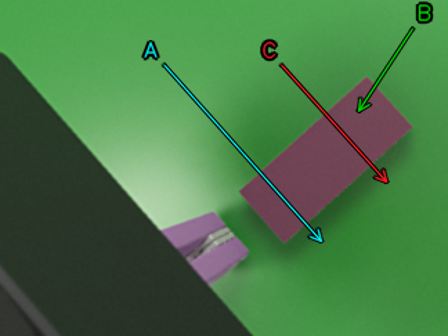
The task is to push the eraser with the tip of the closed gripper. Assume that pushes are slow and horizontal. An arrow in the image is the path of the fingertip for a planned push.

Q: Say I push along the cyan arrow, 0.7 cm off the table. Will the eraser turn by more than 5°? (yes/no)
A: yes
